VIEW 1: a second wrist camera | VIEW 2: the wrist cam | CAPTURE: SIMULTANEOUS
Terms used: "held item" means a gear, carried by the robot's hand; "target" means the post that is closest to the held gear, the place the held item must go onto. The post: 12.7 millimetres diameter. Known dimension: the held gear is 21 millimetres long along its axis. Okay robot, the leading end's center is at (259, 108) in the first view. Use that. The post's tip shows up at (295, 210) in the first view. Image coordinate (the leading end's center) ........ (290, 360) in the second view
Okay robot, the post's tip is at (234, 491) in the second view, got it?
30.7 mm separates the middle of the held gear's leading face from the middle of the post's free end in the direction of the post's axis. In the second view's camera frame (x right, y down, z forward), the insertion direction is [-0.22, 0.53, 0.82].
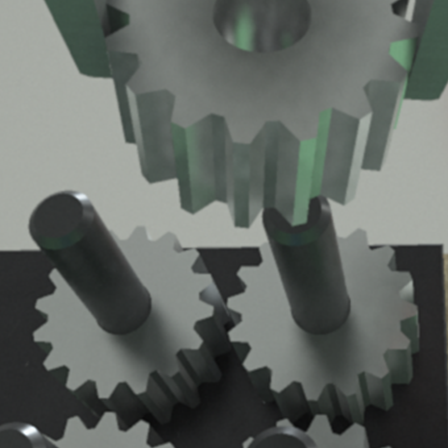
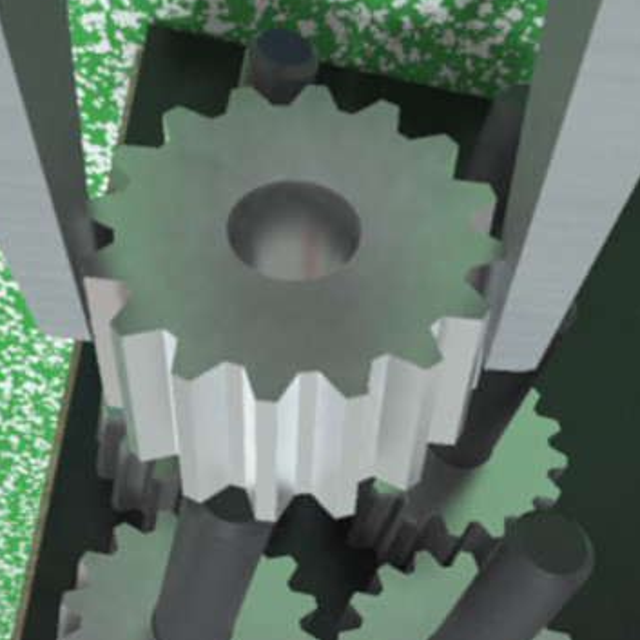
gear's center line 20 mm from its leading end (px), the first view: (262, 20)
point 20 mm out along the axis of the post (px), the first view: (279, 149)
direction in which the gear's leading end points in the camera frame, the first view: [-0.04, 0.54, 0.84]
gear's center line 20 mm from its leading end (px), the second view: (293, 237)
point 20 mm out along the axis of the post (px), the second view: (261, 407)
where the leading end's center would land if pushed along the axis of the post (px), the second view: (245, 495)
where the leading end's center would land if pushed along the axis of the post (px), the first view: (287, 208)
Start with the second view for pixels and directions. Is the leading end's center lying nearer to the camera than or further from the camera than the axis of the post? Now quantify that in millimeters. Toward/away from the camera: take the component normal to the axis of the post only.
nearer, 0.1 mm
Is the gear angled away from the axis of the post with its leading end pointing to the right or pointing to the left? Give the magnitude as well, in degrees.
right, 10°
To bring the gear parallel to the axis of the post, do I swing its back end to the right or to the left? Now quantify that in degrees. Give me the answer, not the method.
right, 10°
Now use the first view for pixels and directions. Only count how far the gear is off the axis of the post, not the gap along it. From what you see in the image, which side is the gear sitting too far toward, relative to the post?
The left
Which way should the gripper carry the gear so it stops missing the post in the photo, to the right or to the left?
It should carry it to the right.
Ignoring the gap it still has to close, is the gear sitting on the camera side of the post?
No
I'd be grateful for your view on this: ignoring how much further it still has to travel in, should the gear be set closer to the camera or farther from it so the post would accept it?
closer
